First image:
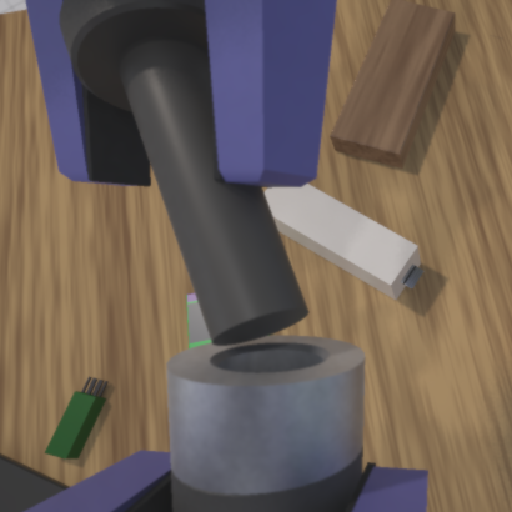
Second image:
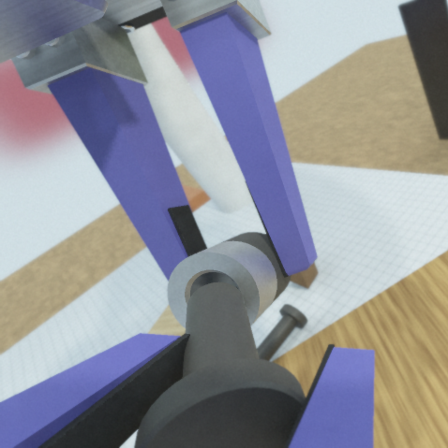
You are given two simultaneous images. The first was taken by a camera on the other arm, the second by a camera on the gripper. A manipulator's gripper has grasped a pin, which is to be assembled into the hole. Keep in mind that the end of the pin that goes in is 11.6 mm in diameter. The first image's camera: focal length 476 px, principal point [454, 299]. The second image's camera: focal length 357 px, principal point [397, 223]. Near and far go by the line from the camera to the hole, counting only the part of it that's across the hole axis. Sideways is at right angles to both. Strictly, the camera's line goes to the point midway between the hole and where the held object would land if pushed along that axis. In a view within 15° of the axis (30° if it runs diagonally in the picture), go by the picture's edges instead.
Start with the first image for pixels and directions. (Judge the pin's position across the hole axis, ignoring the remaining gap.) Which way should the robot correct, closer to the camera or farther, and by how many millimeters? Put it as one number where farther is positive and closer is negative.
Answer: -2.2 mm

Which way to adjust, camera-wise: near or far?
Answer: Near.

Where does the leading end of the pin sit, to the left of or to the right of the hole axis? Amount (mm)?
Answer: Left, 1.1 mm

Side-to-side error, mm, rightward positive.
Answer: -1.1 mm

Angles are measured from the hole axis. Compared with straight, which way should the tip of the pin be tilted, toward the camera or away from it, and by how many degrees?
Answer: Away from the camera, 25.2°

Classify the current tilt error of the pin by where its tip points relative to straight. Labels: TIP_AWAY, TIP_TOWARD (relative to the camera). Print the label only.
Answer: TIP_TOWARD

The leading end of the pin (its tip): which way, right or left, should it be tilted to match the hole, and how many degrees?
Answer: Left, 17.5°

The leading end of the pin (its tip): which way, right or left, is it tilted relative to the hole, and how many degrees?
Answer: Right, 17.5°
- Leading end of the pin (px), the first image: [262, 327]
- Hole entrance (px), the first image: [272, 356]
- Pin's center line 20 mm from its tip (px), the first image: [211, 184]
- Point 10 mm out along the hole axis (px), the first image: [271, 273]
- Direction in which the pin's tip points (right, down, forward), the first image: [0.39, 0.91, -0.14]
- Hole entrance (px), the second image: [213, 297]
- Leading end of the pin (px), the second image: [216, 306]
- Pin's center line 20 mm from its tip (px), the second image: [221, 354]
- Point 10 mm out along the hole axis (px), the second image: [187, 315]
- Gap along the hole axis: 3.1 mm
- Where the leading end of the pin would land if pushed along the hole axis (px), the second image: [223, 300]
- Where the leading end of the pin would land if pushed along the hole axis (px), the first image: [262, 351]
